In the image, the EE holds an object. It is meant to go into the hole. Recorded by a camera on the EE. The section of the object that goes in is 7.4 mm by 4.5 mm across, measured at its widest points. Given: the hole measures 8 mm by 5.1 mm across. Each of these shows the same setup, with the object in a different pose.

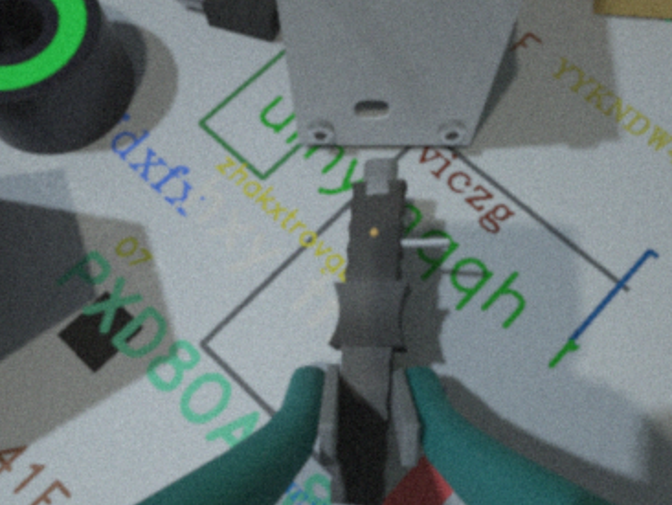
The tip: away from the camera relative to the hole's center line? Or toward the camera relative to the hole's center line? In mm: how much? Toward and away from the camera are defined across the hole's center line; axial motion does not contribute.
toward, 0.7 mm
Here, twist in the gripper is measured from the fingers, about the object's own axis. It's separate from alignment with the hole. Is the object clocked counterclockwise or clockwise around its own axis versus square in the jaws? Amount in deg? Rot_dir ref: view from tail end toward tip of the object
counterclockwise, 13.5 degrees
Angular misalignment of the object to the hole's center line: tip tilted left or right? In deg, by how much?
right, 4.3 degrees
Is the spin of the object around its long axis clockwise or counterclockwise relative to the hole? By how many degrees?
counterclockwise, 13.4 degrees
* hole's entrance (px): (372, 110)

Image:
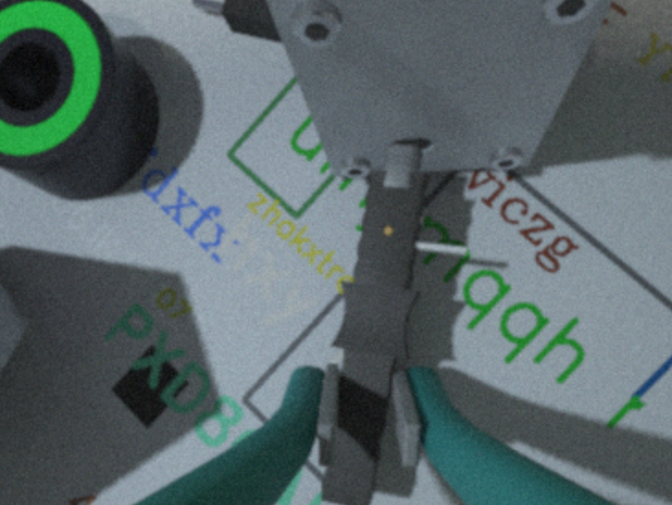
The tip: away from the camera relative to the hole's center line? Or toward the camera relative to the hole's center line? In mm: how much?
toward, 0.2 mm
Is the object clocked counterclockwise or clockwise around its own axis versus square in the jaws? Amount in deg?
counterclockwise, 12.8 degrees
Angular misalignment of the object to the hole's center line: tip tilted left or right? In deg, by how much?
right, 9.5 degrees
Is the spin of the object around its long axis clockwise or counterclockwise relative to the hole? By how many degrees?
counterclockwise, 4.8 degrees
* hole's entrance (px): (411, 145)

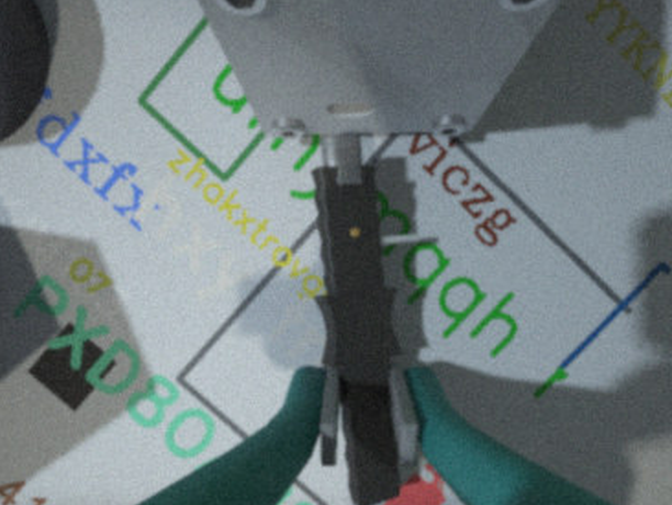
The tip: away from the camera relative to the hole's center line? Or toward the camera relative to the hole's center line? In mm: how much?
toward, 0.8 mm
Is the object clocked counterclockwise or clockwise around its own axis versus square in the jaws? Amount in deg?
clockwise, 26.5 degrees
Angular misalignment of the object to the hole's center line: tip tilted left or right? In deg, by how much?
left, 5.1 degrees
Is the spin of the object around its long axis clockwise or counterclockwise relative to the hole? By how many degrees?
clockwise, 26.1 degrees
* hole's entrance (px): (349, 110)

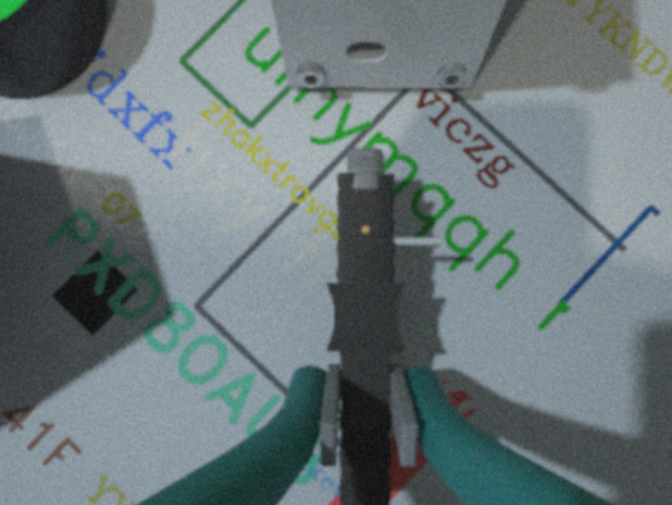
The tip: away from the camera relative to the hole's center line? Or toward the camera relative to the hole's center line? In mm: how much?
0.0 mm
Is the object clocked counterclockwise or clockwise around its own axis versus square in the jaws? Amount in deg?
0.0 degrees
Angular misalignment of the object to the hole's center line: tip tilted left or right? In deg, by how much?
0.0 degrees
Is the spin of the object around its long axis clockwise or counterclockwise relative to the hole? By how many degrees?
0.0 degrees
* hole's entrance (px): (365, 52)

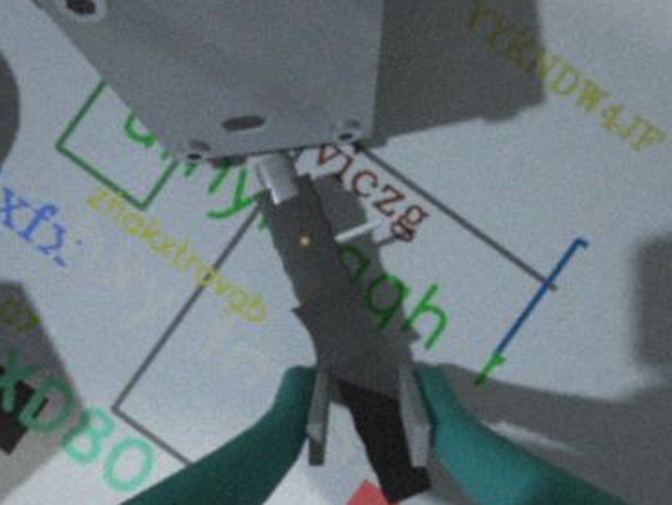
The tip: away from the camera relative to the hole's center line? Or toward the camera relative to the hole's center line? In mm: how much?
away, 0.5 mm
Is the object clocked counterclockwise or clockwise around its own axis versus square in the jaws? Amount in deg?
clockwise, 2.2 degrees
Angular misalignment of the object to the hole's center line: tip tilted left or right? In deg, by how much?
left, 15.6 degrees
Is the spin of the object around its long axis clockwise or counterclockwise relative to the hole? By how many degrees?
clockwise, 0.5 degrees
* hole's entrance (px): (244, 124)

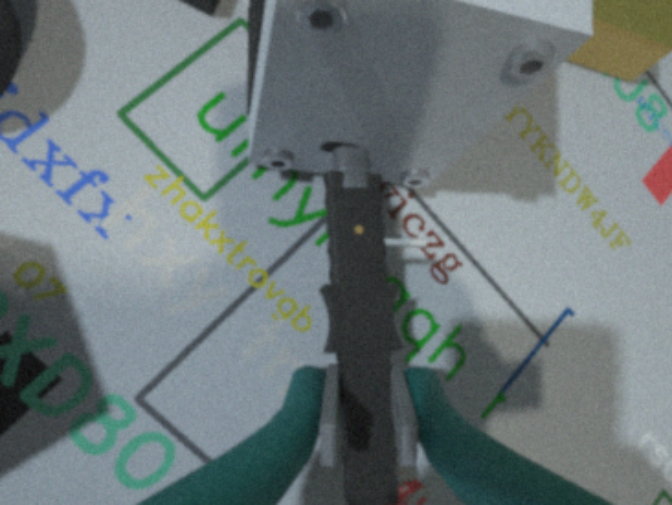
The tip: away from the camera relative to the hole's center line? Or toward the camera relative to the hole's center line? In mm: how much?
away, 0.1 mm
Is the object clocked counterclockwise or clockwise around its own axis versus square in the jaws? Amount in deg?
clockwise, 16.6 degrees
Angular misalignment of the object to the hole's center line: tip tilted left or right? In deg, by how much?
left, 3.6 degrees
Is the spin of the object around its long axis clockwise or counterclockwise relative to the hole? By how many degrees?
clockwise, 0.1 degrees
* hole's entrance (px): (340, 149)
